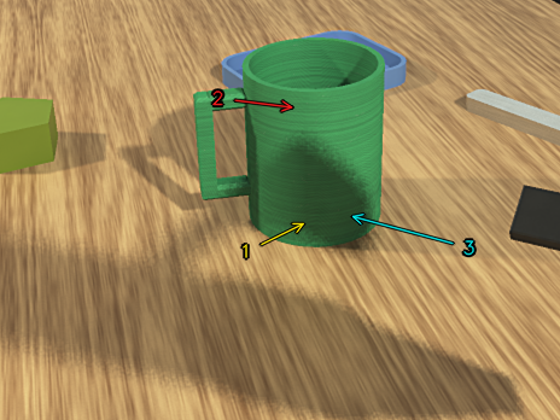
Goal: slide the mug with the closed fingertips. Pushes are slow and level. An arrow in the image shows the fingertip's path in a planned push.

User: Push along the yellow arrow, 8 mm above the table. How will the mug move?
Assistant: It slides, and turns counterclockwise by about 10° (seen from above).
